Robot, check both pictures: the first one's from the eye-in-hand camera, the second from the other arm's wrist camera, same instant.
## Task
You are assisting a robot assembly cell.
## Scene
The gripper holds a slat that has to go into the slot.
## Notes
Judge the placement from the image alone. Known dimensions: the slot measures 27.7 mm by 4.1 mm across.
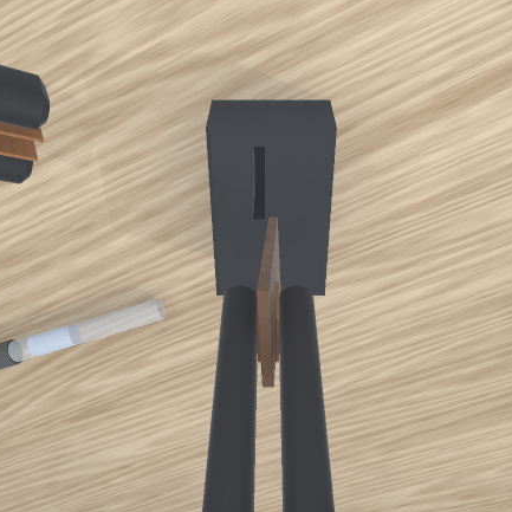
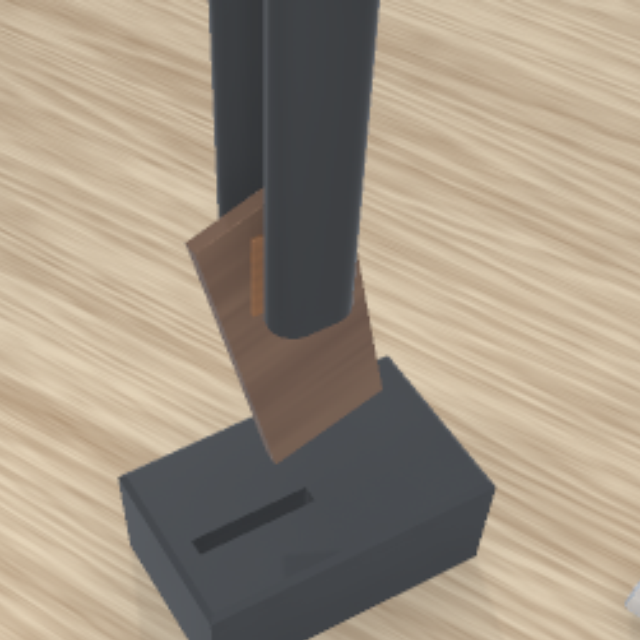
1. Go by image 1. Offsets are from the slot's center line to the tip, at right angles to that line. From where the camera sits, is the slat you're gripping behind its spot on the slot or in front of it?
Behind
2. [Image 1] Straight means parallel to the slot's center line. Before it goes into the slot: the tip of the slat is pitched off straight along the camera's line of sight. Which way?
Away from the lens
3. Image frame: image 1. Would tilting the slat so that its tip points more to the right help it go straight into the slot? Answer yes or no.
no
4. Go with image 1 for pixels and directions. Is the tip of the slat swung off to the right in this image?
Yes.
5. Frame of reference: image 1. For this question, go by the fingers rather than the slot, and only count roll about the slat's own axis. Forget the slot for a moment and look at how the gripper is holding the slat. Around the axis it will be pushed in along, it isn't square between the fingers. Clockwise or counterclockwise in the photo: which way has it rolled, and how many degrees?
counterclockwise, 3 degrees
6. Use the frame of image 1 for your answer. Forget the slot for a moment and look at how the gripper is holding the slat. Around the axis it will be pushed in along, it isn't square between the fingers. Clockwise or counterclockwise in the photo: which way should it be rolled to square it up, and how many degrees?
clockwise, 3 degrees
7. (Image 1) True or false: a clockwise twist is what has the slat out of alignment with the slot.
False
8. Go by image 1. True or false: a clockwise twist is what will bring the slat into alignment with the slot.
True
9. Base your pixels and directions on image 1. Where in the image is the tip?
[274, 254]
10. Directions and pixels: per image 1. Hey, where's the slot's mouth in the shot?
[258, 184]
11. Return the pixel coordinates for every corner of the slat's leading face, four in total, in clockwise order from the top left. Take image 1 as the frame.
[268, 217], [277, 216], [280, 289], [272, 289]
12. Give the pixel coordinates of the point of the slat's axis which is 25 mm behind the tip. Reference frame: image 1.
[272, 279]
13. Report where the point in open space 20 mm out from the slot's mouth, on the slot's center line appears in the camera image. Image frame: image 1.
[258, 212]
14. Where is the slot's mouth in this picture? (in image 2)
[253, 520]
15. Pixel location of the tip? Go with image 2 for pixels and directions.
[325, 422]
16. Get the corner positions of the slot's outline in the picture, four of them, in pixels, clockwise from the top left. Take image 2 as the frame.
[191, 540], [305, 487], [315, 500], [200, 554]
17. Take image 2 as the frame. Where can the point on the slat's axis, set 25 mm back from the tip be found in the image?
[305, 353]
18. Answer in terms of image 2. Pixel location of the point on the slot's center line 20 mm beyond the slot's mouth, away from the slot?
[252, 460]
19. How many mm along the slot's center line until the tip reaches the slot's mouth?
13.5 mm
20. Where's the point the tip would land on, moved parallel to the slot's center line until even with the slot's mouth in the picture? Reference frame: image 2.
[322, 463]
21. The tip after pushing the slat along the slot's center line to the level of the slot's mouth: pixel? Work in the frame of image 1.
[274, 234]
